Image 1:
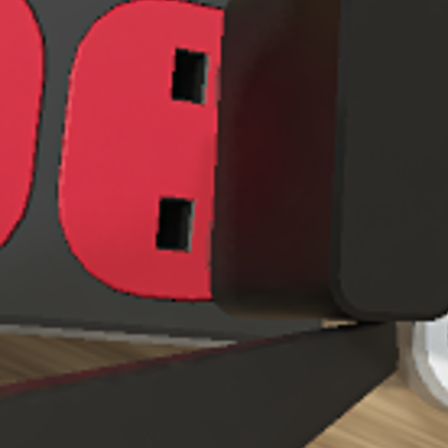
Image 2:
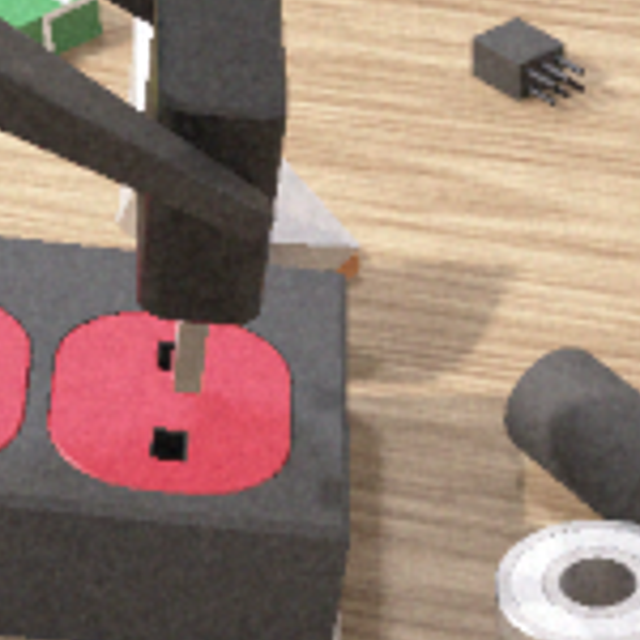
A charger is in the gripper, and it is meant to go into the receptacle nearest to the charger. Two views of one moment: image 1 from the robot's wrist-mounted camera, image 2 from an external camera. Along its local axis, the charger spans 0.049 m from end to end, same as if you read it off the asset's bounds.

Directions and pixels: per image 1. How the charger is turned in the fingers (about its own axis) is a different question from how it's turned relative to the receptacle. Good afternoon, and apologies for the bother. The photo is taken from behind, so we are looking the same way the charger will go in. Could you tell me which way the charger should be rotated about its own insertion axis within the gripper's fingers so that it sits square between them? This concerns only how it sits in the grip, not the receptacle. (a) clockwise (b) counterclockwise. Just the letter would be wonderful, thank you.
b
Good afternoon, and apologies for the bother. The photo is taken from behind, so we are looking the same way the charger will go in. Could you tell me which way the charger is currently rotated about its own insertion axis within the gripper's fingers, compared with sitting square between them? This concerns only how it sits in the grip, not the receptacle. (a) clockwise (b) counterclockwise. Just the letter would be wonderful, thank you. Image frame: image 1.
a
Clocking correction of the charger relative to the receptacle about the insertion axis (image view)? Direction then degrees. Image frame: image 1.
CW 2 deg
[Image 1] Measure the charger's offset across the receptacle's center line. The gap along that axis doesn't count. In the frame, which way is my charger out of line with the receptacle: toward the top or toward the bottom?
bottom
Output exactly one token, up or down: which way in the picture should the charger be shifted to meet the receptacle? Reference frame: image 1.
up
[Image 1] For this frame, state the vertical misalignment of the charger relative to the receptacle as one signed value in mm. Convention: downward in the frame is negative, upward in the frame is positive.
-3 mm
